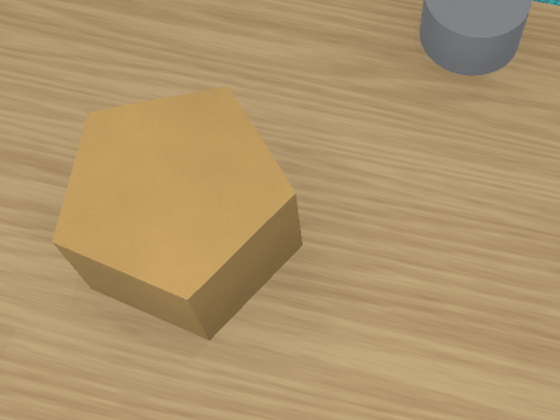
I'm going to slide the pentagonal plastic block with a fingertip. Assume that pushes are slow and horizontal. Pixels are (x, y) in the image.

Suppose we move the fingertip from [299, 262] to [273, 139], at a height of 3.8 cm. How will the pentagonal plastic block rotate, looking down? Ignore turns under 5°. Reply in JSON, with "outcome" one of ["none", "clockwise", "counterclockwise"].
{"outcome": "counterclockwise"}
